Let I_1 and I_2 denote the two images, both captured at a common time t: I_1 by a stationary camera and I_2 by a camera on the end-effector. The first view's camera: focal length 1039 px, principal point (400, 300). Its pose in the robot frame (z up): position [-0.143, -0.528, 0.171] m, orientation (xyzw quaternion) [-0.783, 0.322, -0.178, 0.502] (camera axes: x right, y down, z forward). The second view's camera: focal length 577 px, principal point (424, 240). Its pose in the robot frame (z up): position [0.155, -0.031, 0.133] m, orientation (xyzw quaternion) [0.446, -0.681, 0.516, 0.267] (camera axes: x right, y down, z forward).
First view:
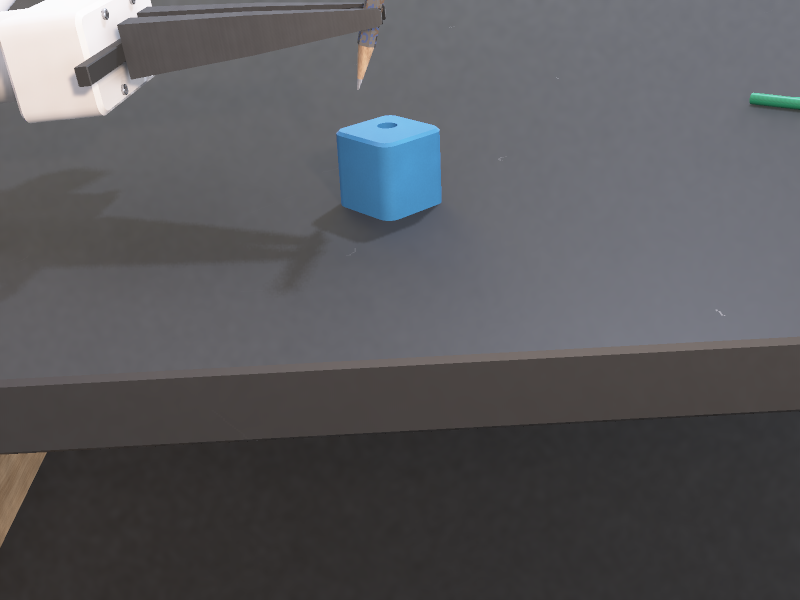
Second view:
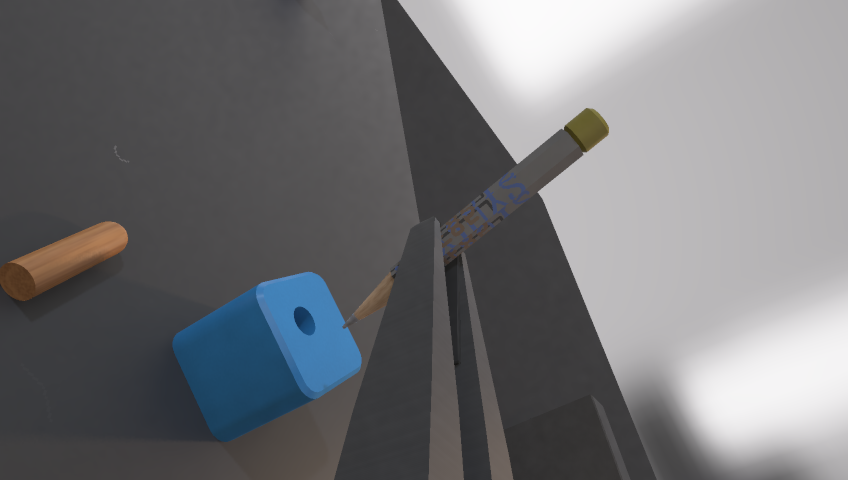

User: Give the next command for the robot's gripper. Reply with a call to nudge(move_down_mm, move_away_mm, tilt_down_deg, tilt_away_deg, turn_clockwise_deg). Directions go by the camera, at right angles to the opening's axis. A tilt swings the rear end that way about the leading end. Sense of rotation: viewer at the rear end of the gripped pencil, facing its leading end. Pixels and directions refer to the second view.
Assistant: nudge(-6.9, 10.6, 10, -9, 0)
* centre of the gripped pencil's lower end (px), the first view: (358, 89)
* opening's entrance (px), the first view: (387, 125)
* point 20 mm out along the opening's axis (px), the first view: (384, 82)
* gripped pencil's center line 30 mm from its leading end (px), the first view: (370, 23)
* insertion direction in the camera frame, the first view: [0.04, 0.90, 0.43]
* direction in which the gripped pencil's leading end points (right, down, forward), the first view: [-0.20, 0.89, 0.41]
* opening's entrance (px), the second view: (304, 320)
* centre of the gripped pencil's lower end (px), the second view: (343, 327)
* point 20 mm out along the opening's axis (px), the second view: (357, 291)
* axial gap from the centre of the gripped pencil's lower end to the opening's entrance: 17 mm
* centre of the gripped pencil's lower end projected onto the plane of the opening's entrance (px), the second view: (297, 352)
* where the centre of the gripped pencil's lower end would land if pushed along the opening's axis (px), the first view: (360, 125)
